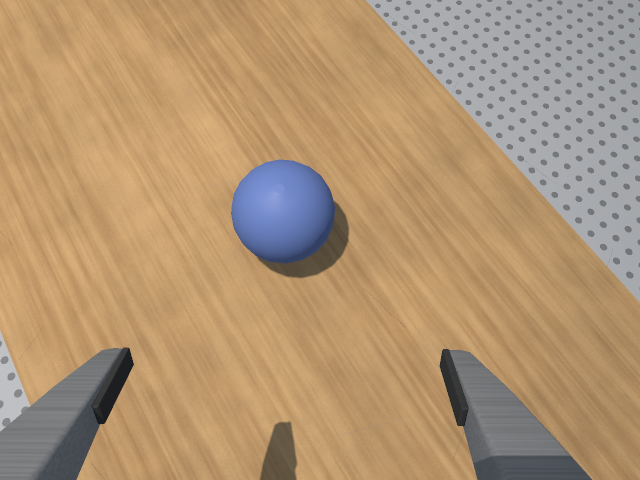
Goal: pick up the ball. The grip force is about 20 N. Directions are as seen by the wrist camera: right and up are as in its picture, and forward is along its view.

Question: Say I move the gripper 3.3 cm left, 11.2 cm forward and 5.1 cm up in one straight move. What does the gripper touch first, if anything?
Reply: Nothing

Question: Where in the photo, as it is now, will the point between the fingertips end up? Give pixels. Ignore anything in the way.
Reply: (238, 205)

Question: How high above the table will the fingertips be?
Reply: 5.5 cm

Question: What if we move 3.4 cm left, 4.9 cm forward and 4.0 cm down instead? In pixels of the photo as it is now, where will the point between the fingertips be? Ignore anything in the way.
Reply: (206, 426)

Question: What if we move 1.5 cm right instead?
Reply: (339, 356)

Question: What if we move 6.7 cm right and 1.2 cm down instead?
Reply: (524, 400)

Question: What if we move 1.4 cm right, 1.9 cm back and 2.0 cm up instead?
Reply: (337, 291)

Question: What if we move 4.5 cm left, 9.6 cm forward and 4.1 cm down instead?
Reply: (207, 389)

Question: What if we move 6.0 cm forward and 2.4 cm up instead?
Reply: (297, 260)
